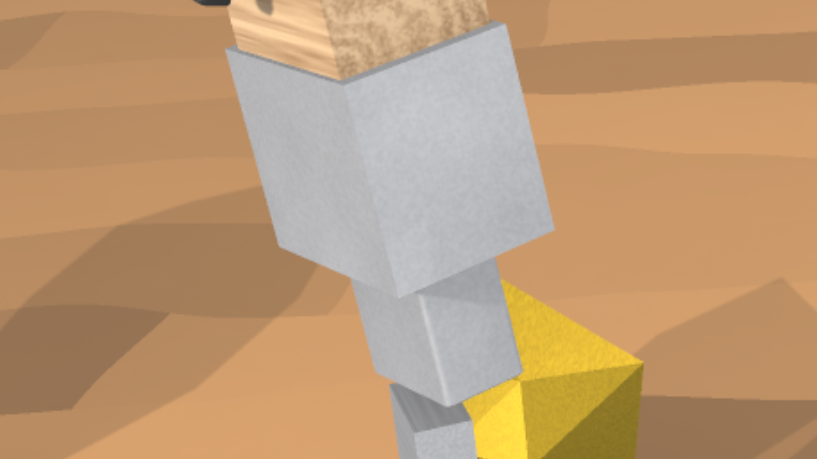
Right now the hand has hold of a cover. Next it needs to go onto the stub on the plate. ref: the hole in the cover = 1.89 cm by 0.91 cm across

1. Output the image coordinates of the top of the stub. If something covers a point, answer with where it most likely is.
[429, 401]
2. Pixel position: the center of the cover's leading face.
[448, 372]
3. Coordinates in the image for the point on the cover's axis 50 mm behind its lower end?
[369, 61]
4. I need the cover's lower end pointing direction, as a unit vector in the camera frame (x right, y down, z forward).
[0.18, 0.94, 0.30]
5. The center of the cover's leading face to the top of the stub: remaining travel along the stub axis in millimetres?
4.0 mm
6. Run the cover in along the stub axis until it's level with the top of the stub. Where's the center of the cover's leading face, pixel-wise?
[451, 396]
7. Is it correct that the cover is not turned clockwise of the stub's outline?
Yes
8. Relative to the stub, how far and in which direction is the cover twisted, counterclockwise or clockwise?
It's twisted 18° counterclockwise.
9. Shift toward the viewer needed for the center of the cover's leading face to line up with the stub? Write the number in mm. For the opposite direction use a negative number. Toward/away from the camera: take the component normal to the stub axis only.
0.5
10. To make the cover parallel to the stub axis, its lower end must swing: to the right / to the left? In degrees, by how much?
left, 6 degrees
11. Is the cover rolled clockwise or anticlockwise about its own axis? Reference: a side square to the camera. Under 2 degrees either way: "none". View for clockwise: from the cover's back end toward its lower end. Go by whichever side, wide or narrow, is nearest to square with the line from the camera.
anticlockwise
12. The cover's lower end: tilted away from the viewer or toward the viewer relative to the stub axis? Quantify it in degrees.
toward, 2 degrees
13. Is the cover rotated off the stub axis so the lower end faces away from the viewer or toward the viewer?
toward
